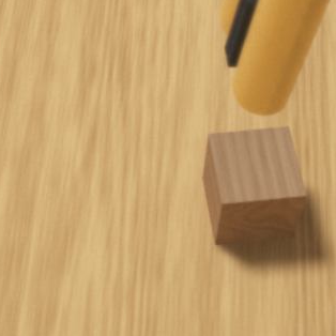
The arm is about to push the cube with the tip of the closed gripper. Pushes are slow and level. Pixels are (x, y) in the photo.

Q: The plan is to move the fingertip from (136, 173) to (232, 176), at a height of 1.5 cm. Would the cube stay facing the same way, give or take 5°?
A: Yes
